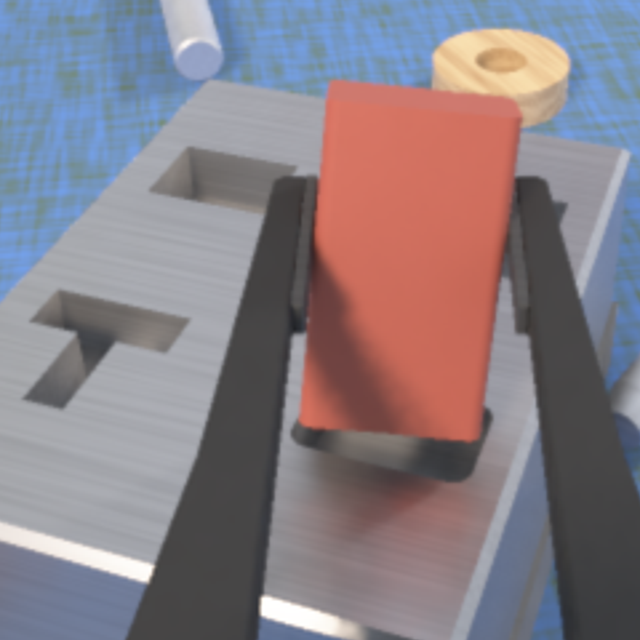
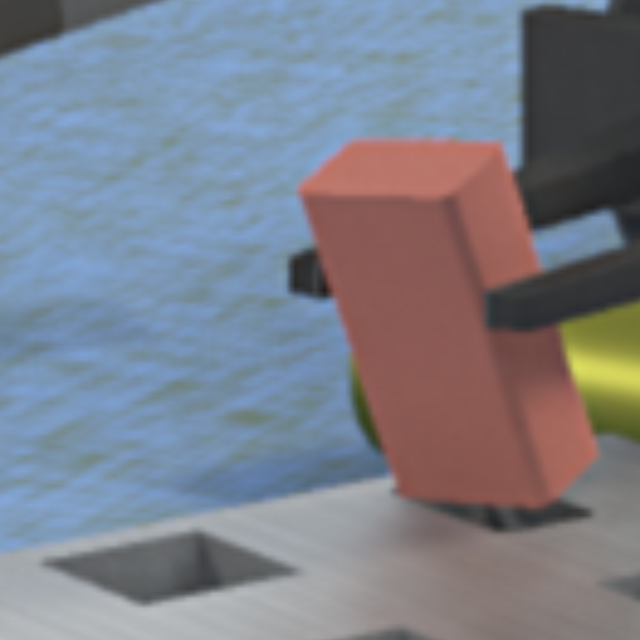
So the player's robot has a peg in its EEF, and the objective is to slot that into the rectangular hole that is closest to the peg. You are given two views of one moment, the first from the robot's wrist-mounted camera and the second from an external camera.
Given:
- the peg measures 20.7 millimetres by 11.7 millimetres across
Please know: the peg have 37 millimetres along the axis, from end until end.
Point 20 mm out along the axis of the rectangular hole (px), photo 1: (390, 294)
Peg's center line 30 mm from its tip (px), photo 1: (416, 164)

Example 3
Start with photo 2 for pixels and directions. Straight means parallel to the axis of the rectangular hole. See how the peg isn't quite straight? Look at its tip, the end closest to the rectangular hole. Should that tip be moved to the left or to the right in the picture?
Left

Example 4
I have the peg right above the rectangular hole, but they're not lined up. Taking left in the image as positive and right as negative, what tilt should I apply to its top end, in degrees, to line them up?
-16°
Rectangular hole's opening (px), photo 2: (491, 502)
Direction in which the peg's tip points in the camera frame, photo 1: [-0.10, 0.95, 0.30]

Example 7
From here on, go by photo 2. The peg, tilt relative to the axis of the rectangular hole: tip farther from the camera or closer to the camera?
Farther
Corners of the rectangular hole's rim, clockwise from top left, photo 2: (381, 490), (480, 470), (603, 514), (503, 535)
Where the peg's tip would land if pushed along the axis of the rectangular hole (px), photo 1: (390, 429)
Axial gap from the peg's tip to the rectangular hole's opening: 3.0 mm
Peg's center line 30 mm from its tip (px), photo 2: (419, 229)
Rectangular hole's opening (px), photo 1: (392, 424)

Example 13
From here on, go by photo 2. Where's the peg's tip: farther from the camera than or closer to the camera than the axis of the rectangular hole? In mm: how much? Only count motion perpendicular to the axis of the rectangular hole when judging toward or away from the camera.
Farther, 0.5 mm

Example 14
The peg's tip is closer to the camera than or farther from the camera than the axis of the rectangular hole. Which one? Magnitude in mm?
Farther, 0.5 mm
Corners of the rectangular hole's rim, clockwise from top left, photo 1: (325, 368), (497, 407), (467, 487), (283, 442)

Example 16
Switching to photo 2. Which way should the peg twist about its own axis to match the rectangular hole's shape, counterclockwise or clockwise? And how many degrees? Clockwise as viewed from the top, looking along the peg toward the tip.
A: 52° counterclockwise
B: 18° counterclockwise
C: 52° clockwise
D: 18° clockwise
D

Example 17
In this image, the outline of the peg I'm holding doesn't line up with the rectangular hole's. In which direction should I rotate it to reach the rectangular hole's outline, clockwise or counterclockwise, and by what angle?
Clockwise, 18°.
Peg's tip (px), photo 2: (497, 474)
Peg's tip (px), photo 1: (389, 411)
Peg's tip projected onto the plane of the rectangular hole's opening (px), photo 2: (497, 501)

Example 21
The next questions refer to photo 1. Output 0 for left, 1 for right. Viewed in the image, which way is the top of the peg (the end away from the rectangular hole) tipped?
1
